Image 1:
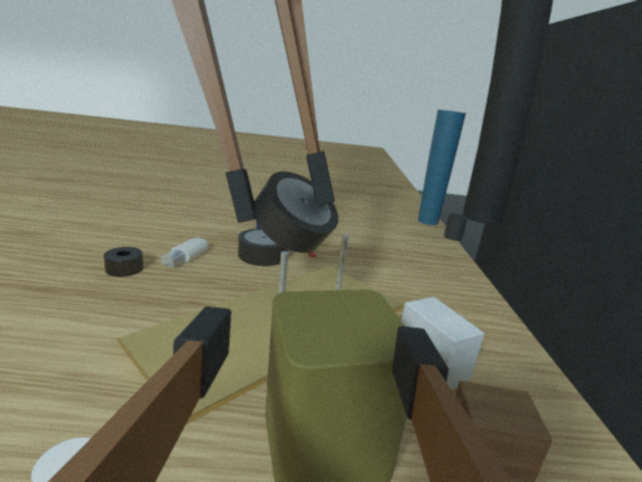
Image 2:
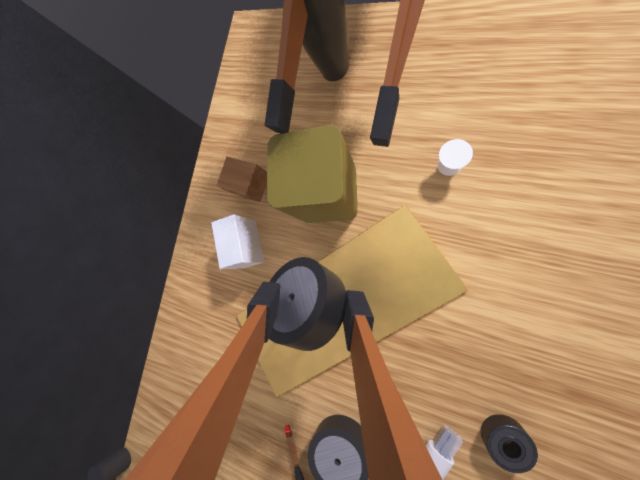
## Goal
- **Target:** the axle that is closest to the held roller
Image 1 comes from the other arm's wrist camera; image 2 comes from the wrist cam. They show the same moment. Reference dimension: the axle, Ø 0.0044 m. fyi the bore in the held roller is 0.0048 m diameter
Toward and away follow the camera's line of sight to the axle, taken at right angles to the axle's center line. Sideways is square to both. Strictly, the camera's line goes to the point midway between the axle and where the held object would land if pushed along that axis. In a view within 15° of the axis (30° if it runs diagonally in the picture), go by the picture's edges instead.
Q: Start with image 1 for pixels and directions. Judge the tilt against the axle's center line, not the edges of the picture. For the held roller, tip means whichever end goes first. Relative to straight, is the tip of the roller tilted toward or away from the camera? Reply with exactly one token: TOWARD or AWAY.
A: AWAY
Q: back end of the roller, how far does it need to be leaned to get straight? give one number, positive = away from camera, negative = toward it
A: +21.4°
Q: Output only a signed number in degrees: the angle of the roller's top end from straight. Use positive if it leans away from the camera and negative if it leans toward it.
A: -21.4
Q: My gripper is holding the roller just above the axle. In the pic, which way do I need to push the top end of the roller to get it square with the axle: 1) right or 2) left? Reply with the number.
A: 2
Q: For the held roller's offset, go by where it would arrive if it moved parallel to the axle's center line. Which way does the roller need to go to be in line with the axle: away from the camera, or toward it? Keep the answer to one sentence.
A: It needs to go toward the camera.
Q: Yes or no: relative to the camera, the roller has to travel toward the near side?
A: Yes
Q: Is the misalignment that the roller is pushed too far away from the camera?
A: Yes
